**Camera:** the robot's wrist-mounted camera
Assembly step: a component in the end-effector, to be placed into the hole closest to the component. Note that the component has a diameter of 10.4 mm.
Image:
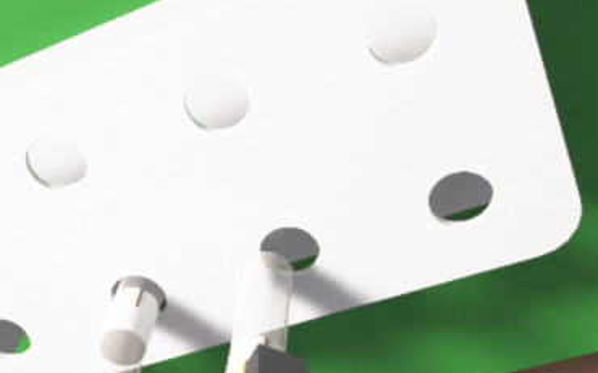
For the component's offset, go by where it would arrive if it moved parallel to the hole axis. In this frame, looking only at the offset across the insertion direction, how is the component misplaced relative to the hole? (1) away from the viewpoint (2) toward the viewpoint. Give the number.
1

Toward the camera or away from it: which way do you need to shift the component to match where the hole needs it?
Toward

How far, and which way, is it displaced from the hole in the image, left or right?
4.1 mm left
